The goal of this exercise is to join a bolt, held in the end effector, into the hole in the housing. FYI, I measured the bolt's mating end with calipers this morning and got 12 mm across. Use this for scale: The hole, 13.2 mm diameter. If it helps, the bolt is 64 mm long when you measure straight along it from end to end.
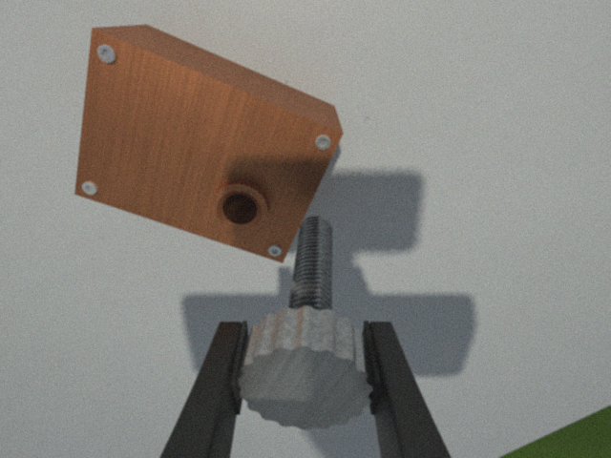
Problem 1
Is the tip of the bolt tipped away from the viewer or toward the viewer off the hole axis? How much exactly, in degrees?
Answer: toward, 3°
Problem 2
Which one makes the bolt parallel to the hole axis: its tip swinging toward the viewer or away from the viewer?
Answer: away
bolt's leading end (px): (315, 229)
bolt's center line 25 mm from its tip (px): (312, 273)
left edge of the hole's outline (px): (221, 209)
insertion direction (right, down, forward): [0.00, -0.51, 0.86]
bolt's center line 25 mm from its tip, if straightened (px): (318, 271)
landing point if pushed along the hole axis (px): (315, 216)
